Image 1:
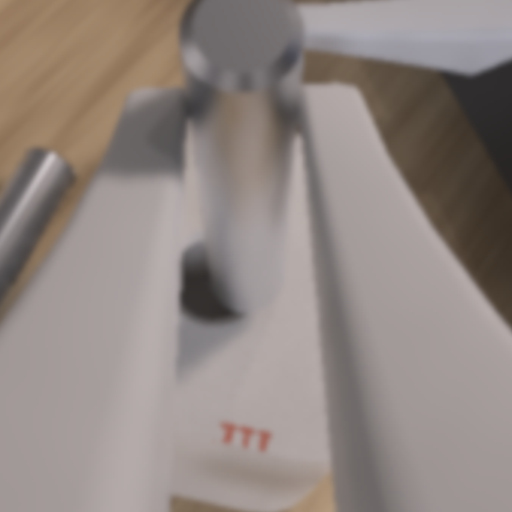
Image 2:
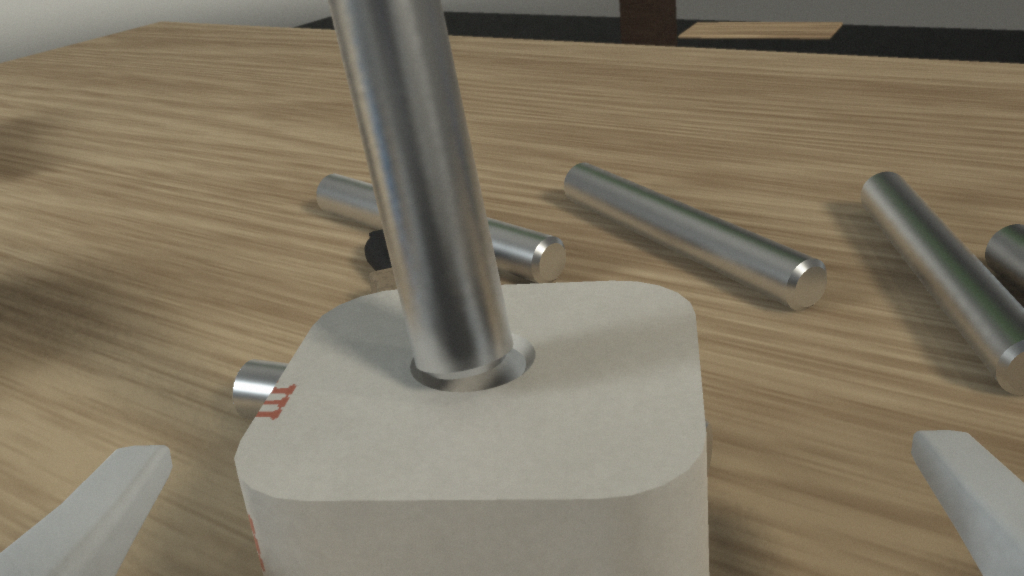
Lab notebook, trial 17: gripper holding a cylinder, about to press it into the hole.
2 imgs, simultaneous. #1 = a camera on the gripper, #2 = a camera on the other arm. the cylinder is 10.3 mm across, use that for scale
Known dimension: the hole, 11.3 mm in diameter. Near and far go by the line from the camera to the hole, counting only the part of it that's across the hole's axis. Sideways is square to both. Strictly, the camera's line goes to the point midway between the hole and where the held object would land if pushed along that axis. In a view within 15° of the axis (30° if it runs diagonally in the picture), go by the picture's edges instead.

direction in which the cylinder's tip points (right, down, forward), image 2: [0.20, 0.94, 0.27]
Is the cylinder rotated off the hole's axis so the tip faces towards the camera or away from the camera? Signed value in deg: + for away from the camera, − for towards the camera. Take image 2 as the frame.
-9
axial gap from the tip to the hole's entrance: 2 mm
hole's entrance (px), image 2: (472, 359)
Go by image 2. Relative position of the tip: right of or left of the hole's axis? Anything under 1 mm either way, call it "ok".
ok
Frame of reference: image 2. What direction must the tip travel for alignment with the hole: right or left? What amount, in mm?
1 mm right
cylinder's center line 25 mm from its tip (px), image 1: (245, 223)
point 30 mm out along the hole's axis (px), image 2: (436, 84)
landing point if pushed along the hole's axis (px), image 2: (469, 380)
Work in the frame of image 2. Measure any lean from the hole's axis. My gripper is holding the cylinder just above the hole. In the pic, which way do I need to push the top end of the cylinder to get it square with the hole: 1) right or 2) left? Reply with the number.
1
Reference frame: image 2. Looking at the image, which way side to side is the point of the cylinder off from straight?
Right
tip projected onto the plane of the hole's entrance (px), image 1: (244, 281)
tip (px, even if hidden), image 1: (246, 276)
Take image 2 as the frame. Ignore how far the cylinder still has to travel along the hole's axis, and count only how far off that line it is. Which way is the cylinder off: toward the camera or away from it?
Toward the camera, 4 mm.
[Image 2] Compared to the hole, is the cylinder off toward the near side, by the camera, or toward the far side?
Toward the near side, 4 mm.
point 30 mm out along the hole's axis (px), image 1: (245, 189)
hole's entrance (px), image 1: (212, 276)
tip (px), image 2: (466, 363)
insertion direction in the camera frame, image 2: [0.10, 0.90, 0.42]
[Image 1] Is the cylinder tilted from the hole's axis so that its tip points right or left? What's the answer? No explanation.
right
